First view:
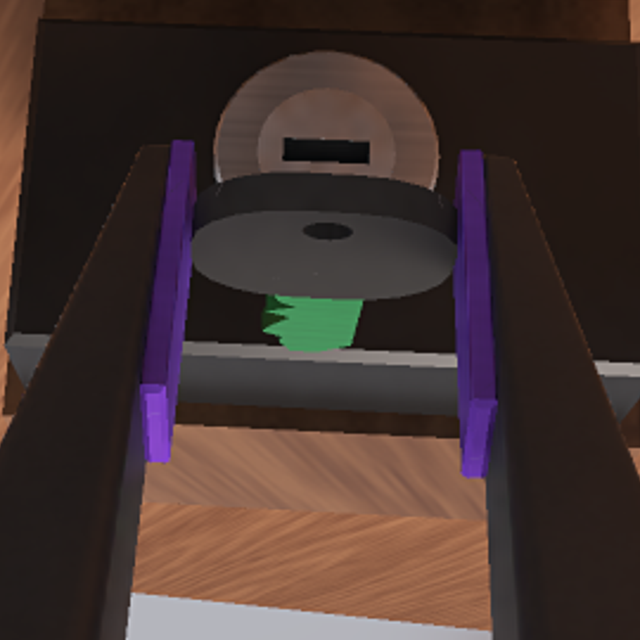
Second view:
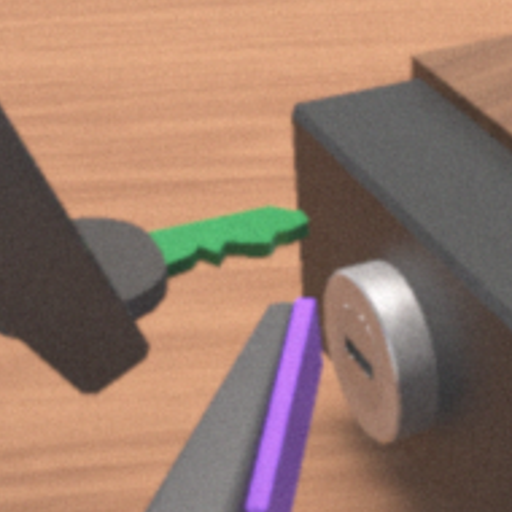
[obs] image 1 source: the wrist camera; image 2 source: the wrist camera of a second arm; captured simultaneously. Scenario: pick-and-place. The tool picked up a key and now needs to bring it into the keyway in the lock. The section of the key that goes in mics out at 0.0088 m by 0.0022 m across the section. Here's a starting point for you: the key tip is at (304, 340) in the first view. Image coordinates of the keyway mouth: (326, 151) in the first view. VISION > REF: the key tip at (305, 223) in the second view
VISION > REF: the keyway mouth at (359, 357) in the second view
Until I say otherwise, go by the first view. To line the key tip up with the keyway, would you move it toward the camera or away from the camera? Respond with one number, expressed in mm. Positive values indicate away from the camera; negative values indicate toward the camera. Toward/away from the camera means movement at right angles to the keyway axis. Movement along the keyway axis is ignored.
23.6
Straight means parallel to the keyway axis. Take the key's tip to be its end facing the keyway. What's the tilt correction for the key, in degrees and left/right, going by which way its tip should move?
1.7° right
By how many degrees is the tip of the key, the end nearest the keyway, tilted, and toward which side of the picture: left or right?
1.7° to the left
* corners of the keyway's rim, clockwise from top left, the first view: (283, 137), (369, 141), (369, 164), (282, 160)
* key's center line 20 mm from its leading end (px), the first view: (316, 276)
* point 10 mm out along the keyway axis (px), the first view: (329, 113)
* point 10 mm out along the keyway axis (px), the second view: (290, 377)
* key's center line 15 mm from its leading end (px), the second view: (189, 249)
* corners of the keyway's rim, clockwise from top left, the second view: (344, 332), (373, 366), (374, 383), (345, 349)
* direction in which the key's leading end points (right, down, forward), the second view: [0.89, -0.24, 0.38]
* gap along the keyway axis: 7.4 mm
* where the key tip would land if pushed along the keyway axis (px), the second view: (359, 210)
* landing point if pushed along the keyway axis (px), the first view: (302, 361)
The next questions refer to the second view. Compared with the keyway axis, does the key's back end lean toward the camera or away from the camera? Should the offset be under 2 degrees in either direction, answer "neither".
neither
